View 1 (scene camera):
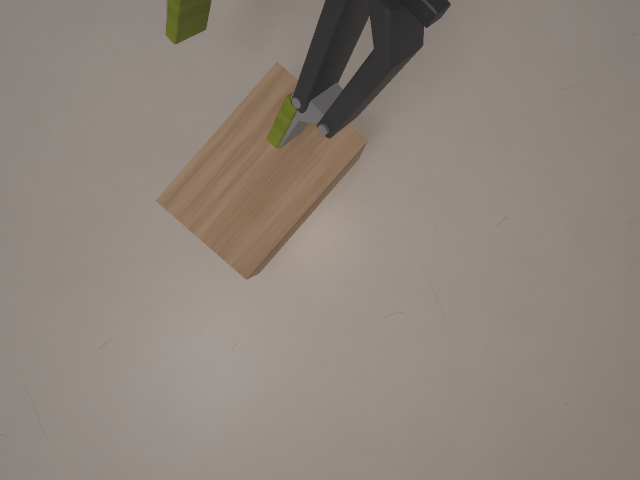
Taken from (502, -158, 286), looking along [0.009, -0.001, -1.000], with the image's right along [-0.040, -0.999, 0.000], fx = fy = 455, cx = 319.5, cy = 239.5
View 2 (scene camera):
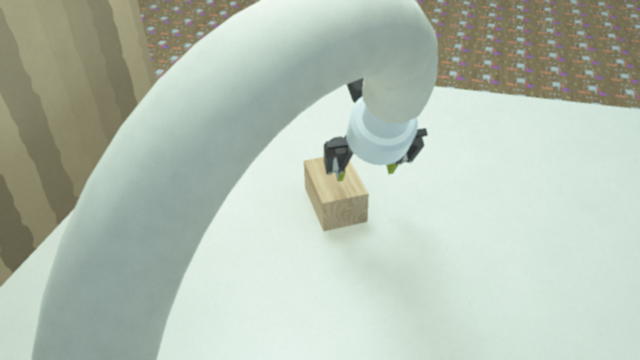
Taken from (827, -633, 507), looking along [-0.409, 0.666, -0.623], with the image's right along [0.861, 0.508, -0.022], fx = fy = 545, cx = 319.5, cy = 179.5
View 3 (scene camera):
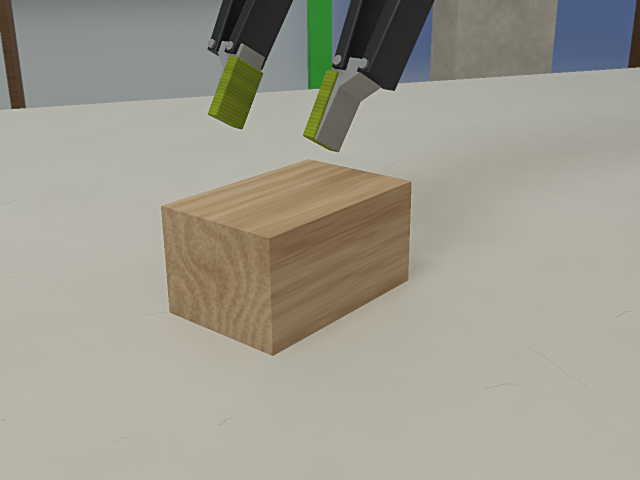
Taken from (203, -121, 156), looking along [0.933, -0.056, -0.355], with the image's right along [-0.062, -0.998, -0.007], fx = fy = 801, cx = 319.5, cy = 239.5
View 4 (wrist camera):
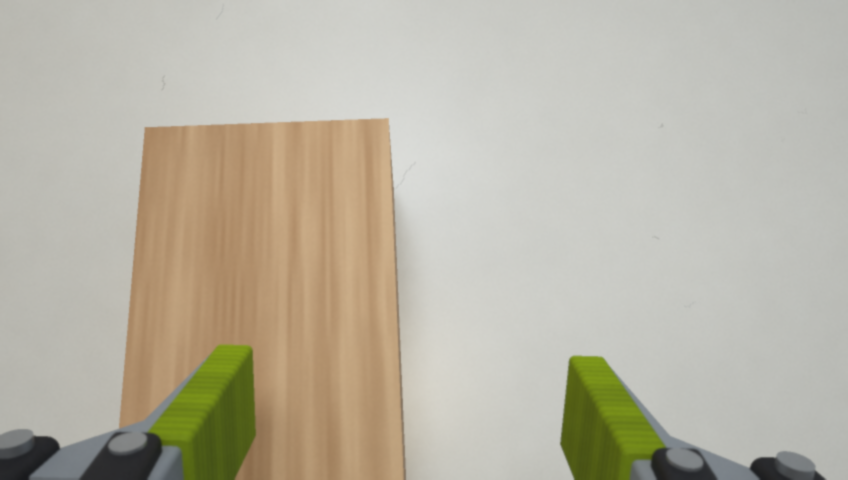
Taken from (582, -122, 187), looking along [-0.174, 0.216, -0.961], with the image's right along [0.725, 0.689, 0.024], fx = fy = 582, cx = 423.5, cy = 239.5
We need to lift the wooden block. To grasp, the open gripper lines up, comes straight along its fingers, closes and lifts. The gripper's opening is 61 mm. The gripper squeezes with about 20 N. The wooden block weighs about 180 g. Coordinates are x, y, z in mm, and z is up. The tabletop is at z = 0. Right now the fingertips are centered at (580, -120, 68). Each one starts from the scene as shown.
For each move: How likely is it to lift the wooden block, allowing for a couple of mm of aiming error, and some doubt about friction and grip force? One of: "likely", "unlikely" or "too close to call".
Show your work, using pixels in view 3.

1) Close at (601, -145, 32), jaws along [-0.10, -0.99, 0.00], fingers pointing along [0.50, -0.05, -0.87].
Open fingertips: (260, 190) and (377, 190)
Their height above the table: 32 mm
Way in: clear.
The fingers overlap it by 26 mm from their tips.
They meet a corner or a slope.
That's too steep for friction to hold.
Answer: unlikely

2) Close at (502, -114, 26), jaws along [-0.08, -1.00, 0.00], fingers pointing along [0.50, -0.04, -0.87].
Open fingertips: (183, 279) and (333, 279)
Their height above the table: 26 mm
Way in: clear.
The fingers overlap it by 29 mm from their tips.
They meet a corner or a slope.
That's too steep for friction to hold.
Answer: unlikely
